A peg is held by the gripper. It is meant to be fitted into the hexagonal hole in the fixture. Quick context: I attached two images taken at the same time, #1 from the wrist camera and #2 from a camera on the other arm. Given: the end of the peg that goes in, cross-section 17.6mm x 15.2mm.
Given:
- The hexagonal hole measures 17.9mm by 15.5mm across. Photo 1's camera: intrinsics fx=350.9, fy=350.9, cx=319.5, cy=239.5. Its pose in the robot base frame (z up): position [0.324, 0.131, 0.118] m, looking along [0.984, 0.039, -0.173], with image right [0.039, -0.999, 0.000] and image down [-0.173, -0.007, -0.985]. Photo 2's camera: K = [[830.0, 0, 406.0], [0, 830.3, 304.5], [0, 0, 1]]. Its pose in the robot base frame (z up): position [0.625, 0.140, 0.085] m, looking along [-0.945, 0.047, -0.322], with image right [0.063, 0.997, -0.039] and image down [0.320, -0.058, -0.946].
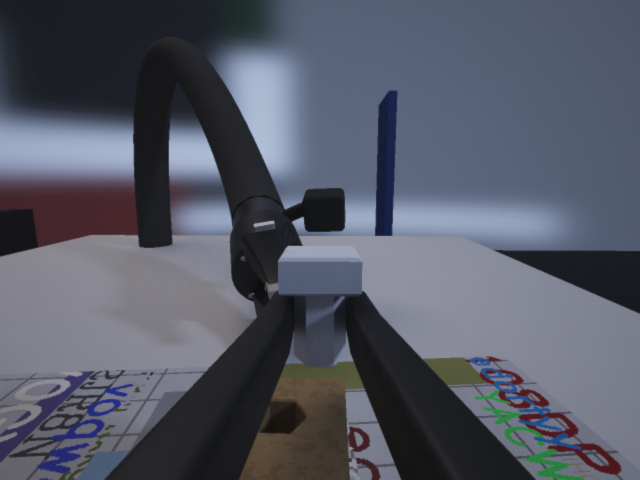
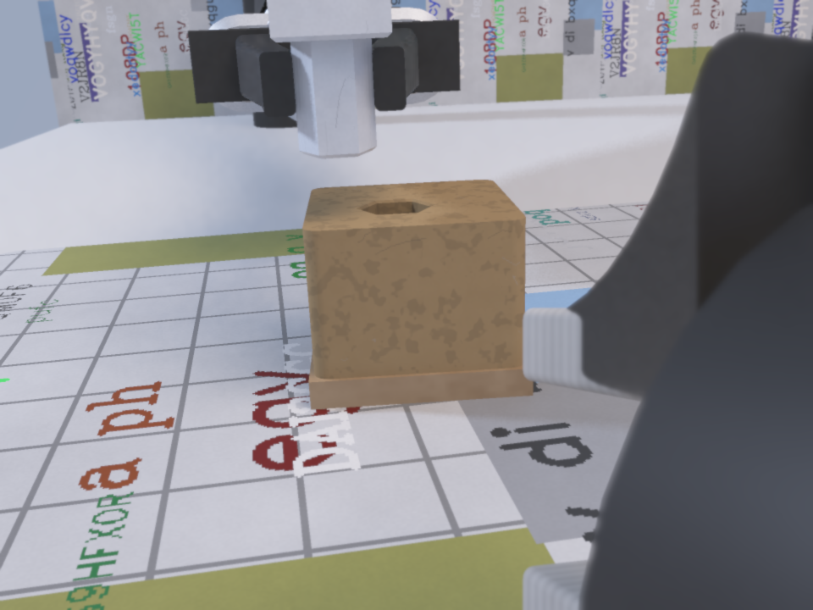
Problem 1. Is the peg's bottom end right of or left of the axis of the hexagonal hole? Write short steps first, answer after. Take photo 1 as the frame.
Bottom at (319, 357), hexagonal hole at (278, 414)
Gap along the axis ≈ 15.2 mm
Pushed straight in, it lands at (319, 397)
Its miss has a component of 41.0 px right
Scale that way ≈ 2.99 px/mm
Offset = 41.0 / 2.99 = 13.7 mm
=> Right
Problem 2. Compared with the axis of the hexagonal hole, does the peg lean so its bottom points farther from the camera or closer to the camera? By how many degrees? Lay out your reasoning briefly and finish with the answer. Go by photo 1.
If it were straight, the peg would be seen about 62° from end-on
It's seen about 64° from end-on
Its back end leans 64 - 62 = 2° farther from the camera, so its bottom points closer to the camera
=> Closer, 2°
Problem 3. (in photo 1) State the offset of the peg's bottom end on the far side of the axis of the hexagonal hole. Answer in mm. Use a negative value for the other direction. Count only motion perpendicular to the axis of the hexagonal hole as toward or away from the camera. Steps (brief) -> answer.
Photo 1: bottom at (319, 357), hexagonal hole at (278, 414)
Photo 2: bottom at (338, 152), hexagonal hole at (395, 206)
Let g be the gap along the axis, d the offset away from photo 1's camera, and s the offset to the right in photo 1
s ≈ 13.7 mm
In photo 1 it looks 16.4 mm out along the axis: 0.81 g + 0.59 d - 0.04 s = 16.4
In photo 2 it looks 12.8 mm out along the axis: 0.98 g - 0.21 d - 0.03 s = 12.8
Solving: g = 15.2 mm, d = 7.9 mm
=> 7.9
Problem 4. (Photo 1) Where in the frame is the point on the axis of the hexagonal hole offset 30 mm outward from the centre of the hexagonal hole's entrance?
(277, 327)
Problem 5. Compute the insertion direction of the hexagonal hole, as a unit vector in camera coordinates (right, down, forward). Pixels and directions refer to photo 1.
[0.00, 0.98, 0.17]
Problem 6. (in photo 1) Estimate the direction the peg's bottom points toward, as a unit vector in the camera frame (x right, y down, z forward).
[0.00, 0.99, 0.14]
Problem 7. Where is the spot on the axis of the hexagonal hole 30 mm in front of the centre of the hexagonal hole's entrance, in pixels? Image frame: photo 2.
(390, 79)
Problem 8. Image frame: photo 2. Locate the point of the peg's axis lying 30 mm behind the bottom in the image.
(329, 12)
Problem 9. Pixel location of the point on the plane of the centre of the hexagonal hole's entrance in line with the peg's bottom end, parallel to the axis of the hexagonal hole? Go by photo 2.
(342, 217)
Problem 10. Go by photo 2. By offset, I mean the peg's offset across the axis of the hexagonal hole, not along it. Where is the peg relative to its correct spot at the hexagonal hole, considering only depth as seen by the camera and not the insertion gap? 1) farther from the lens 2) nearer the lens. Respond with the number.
2
